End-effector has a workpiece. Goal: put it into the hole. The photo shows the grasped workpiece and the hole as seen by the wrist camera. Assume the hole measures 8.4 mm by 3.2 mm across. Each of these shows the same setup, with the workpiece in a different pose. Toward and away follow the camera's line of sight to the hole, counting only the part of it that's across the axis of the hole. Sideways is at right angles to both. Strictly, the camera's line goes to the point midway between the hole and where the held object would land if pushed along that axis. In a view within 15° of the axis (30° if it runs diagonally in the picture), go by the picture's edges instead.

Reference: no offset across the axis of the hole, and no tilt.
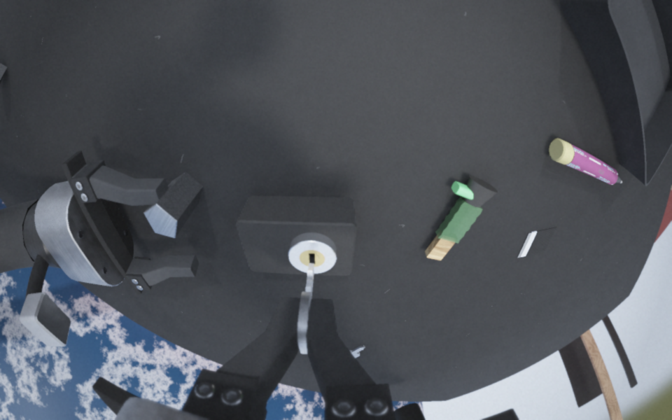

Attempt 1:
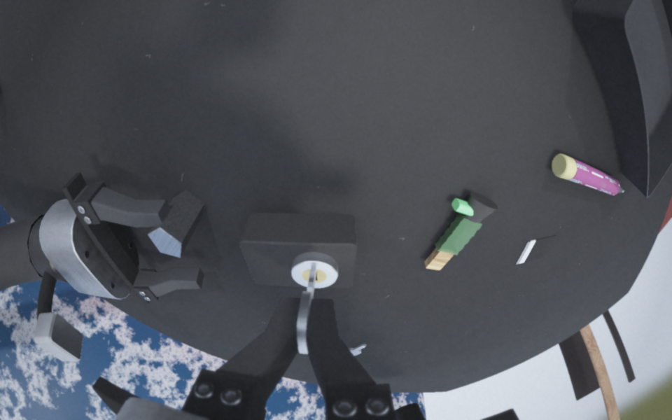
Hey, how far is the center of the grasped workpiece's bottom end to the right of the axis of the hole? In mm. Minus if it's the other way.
-0.6
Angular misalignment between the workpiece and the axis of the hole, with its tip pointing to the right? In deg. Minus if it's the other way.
3
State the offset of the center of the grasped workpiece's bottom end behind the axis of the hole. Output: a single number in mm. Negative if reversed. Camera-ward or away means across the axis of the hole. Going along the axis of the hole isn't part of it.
-8.8
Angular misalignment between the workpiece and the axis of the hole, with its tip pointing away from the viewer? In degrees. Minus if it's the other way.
6
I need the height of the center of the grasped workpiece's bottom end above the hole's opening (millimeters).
0.3 mm

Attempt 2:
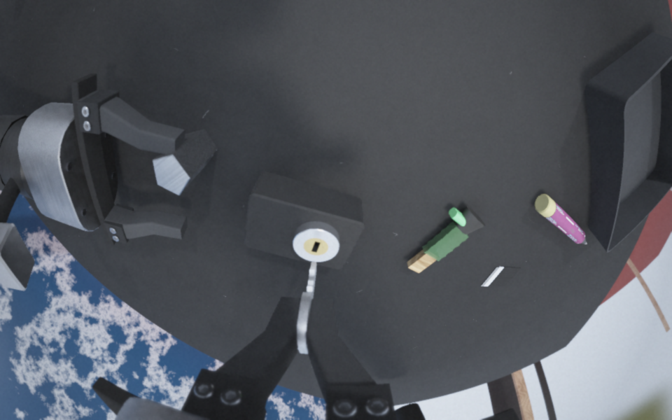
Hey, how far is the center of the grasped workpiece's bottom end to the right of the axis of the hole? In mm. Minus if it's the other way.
0.0
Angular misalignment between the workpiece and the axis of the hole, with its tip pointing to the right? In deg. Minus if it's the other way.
1
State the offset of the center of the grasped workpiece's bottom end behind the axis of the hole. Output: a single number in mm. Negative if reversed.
0.2
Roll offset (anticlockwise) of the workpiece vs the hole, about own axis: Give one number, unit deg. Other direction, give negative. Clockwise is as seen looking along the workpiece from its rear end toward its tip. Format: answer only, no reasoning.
17
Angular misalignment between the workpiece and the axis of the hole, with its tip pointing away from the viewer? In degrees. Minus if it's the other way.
-2
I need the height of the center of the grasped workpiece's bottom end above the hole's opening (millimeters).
11.5 mm

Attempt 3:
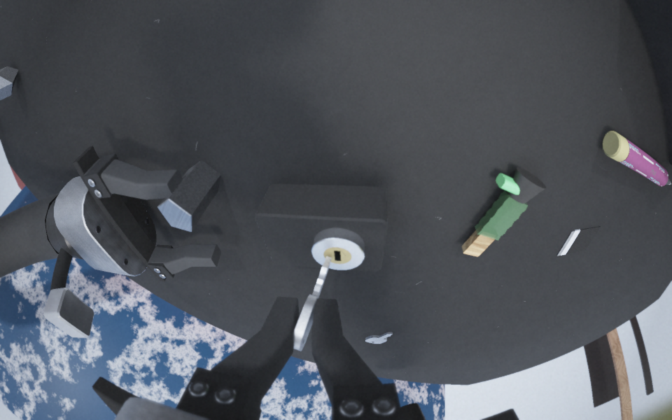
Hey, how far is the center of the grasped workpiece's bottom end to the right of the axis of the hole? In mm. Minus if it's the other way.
-4.0
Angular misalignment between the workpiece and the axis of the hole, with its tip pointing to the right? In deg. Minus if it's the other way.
9
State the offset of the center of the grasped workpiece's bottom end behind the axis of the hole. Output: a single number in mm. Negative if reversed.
2.0
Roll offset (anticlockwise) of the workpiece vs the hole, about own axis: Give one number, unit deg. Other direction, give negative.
-9
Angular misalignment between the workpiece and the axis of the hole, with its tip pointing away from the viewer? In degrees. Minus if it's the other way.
-11
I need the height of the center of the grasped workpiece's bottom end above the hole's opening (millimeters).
0.6 mm

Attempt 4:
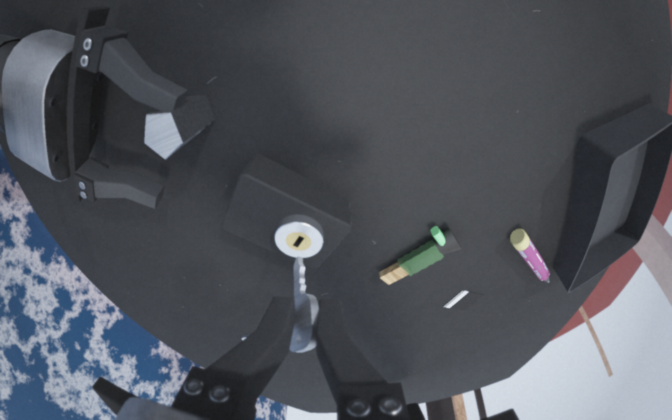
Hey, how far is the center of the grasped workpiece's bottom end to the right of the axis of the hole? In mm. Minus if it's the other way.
1.7
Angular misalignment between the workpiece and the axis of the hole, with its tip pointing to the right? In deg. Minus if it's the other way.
-8
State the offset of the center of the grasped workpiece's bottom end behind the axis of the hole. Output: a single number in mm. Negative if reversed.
2.1
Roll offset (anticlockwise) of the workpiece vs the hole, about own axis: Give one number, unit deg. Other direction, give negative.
-1
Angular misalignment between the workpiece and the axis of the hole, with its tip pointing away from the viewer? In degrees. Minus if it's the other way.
-11
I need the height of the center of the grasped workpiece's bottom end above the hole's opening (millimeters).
9.1 mm

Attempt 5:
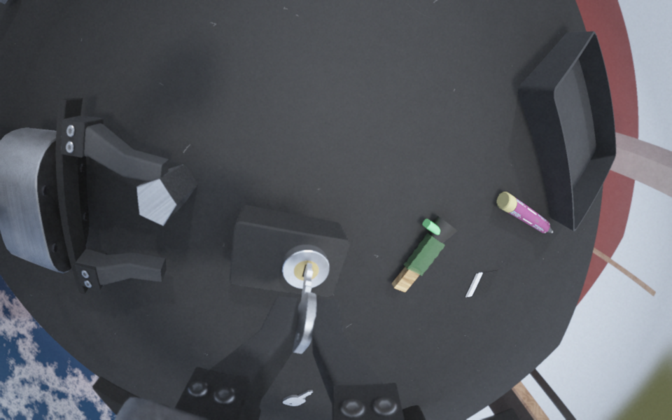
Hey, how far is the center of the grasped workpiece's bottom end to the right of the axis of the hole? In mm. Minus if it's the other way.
2.2
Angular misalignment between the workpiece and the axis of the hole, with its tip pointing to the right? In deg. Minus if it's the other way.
13
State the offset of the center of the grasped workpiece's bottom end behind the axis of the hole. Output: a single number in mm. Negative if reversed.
-5.7
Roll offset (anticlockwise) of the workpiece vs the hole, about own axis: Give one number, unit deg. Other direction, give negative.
-3
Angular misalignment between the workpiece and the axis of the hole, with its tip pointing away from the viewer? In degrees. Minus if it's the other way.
-13
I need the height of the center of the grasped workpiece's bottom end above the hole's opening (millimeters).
2.8 mm

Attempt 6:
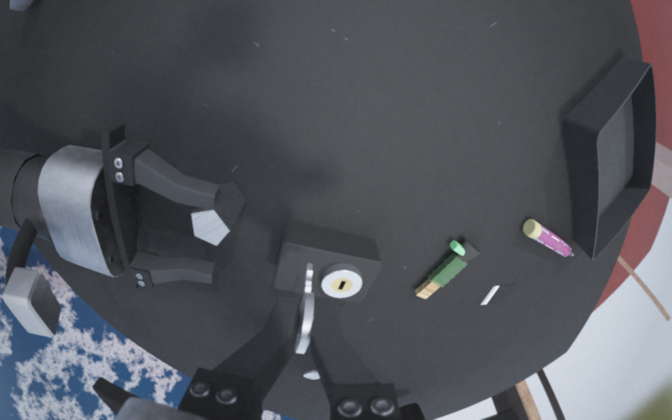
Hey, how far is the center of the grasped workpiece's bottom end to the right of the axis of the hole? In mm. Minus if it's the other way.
-17.7
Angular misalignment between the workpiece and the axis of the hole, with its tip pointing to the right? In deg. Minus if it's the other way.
3
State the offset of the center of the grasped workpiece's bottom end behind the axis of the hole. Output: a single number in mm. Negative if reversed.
-28.5
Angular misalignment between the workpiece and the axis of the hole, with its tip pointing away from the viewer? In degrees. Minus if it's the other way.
-6
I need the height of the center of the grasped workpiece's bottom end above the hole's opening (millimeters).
10.6 mm

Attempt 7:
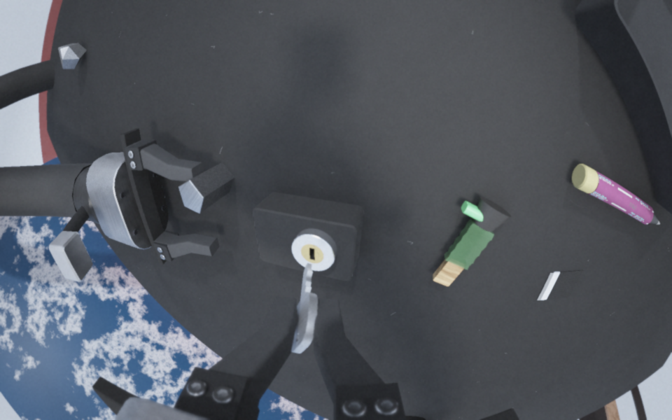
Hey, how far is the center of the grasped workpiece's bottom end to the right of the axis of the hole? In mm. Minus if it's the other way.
1.3
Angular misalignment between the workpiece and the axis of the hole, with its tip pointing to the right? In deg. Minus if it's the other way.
-17
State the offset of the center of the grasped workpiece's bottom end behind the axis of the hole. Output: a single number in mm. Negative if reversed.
-3.2
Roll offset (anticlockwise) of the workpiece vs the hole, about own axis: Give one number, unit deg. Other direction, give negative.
-23
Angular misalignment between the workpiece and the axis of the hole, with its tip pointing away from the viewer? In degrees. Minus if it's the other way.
-1
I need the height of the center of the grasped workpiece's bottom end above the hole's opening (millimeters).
11.7 mm
